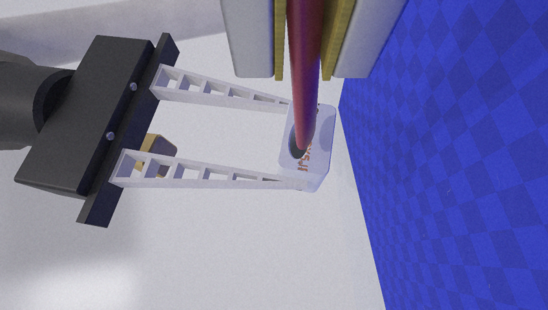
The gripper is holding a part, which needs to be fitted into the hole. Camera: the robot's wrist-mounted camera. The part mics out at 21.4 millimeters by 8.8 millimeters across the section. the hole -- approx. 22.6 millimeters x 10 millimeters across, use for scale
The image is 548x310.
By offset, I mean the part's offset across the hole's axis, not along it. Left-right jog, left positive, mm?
1.8 mm

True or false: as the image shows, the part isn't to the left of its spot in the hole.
True

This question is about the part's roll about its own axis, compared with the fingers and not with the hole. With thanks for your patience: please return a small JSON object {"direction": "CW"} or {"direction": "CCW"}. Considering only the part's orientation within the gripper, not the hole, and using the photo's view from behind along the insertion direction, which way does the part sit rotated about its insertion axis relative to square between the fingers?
{"direction": "CW"}

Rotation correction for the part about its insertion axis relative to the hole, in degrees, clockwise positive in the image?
-4

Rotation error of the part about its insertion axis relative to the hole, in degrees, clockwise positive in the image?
+4

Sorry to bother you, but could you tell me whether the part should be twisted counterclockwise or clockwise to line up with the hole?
Counterclockwise

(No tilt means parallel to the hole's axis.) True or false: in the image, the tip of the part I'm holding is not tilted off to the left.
True

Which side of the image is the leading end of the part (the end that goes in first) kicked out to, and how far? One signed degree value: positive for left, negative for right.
-7°

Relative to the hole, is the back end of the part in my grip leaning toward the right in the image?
No
